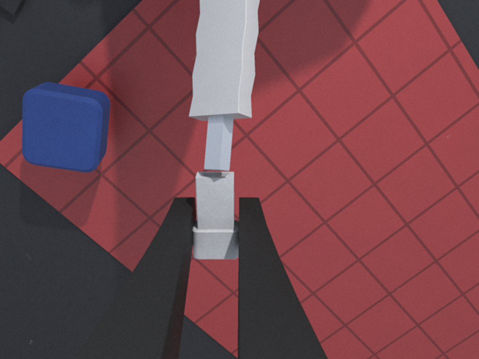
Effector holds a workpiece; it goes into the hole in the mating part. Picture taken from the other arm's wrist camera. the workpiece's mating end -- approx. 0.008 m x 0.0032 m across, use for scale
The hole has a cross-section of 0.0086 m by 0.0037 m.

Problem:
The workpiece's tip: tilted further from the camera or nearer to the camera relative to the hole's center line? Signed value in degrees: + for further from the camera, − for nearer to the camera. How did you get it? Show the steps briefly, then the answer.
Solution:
If it were straight, the workpiece would be seen about 73° from end-on
It's seen about 94° from end-on
Its back end leans 94 - 73 = 21° further from the camera, so its tip points nearer to the camera
So: -21
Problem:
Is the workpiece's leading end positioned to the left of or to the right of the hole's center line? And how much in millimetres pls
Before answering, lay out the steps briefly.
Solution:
Tip at (215, 169), hole at (215, 174)
Gap along the axis ≈ 2.6 mm
Pushed straight in, it lands at (215, 178)
Its miss has a component of 0.1 px to the right
Scale that way ≈ 3.37 px/mm
Offset = 0.1 / 3.37 = 0.0 mm
So: 0.0 mm
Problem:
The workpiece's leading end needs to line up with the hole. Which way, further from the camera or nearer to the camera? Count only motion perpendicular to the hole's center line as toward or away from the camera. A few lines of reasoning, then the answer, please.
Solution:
Tip at (215, 169), hole at (215, 174)
Gap along the axis ≈ 2.6 mm
Pushed straight in, it lands at (215, 178)
Its miss has a component of 3.7 px nearer to the camera
Scale that way ≈ 1.01 px/mm
Offset = 3.7 / 1.01 = 3.7 mm
So: further
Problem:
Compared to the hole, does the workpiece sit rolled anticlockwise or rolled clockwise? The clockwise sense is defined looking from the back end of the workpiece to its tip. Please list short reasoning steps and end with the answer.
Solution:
Across its tip, its midline runs from (204, 169) to (225, 170)
Matched to the hole, that would run from (201, 168) to (228, 171)
So it's rolled about 36° clockwise
So: clockwise
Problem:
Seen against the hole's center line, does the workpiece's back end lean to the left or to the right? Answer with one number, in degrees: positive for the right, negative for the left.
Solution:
6
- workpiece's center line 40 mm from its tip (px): (226, 35)
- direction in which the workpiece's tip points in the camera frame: [-0.08, 1.00, -0.05]
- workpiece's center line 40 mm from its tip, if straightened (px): (212, 24)
